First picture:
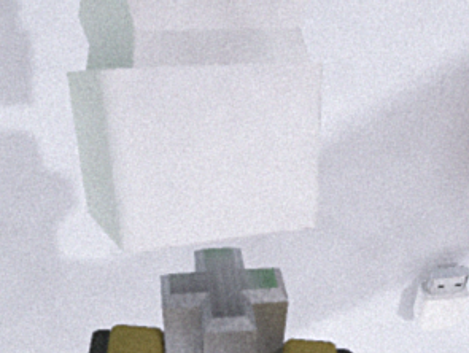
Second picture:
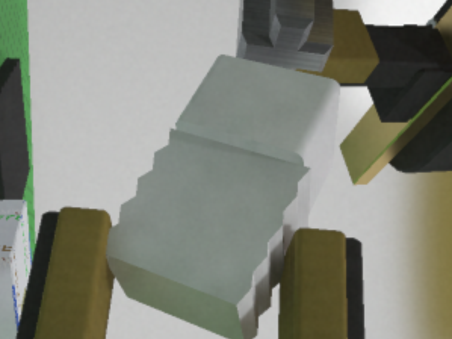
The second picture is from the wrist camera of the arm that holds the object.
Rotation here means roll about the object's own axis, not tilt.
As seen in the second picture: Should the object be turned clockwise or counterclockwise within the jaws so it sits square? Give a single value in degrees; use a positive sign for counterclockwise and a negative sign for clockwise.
-12
